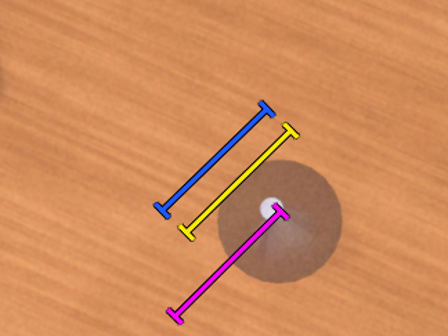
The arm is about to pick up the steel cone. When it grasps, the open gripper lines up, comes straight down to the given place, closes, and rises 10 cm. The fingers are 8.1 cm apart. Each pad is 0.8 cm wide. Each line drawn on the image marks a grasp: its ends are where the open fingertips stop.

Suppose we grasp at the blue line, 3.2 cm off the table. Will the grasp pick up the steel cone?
No
